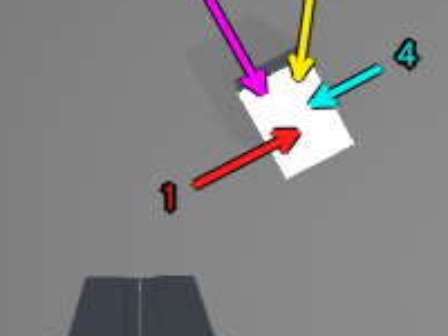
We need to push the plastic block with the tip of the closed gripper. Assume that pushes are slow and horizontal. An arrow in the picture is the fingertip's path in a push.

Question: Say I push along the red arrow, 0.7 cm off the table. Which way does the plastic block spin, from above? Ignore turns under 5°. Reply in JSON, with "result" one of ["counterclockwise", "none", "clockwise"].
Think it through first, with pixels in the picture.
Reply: The push goes from [196, 184] to [295, 133].
In the picture, it goes mostly right.
The center of mass is at [293, 111].
The push's line passes below the center of mass.
Pushing right, below the center of mass, turns it counterclockwise.
Answer: {"result": "counterclockwise"}
